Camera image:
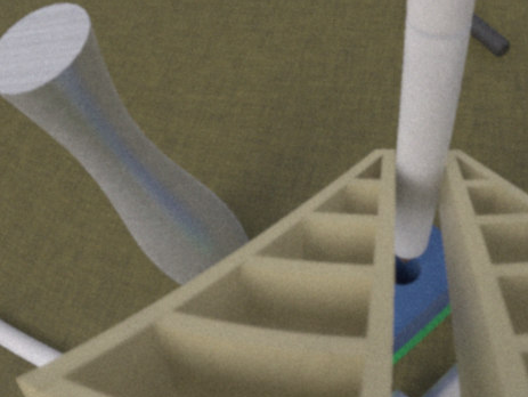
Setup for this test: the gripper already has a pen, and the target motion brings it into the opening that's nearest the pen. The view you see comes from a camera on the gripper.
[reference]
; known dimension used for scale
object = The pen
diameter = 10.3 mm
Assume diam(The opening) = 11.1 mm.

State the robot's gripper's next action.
Tilt the pen's rear end 2.2° to the near side, pivoting on its leading end. Then slide it straight in.
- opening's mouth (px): (402, 268)
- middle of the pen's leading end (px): (404, 262)
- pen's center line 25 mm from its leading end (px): (411, 221)
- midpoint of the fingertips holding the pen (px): (416, 174)
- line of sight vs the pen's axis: 24.7°
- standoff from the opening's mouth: 6.1 mm
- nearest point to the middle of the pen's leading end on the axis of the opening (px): (403, 261)
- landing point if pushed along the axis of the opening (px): (403, 269)
